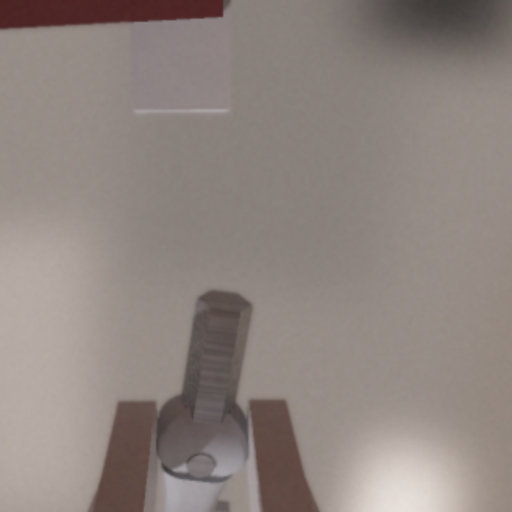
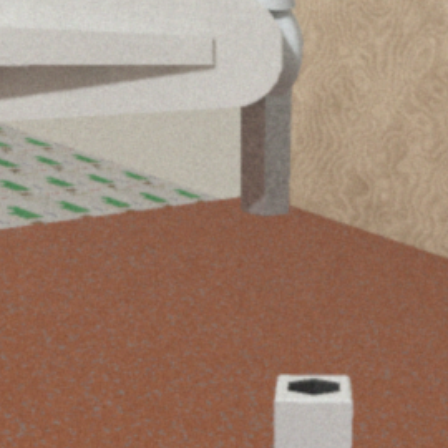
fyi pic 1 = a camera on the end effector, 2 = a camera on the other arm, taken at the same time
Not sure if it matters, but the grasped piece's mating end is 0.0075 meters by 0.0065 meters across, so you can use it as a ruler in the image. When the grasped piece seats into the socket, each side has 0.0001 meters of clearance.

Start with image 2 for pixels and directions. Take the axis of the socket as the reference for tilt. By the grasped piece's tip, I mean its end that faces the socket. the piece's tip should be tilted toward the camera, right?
yes

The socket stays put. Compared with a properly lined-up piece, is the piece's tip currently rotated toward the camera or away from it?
The tip is rotated 8.8° away from the camera.

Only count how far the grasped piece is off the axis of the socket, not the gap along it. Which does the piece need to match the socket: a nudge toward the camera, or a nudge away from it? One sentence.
It needs a nudge toward the camera.

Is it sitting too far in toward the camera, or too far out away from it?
Too far out away from it

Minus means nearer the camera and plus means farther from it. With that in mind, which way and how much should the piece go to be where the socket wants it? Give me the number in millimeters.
-5 mm

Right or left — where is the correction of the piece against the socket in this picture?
Right
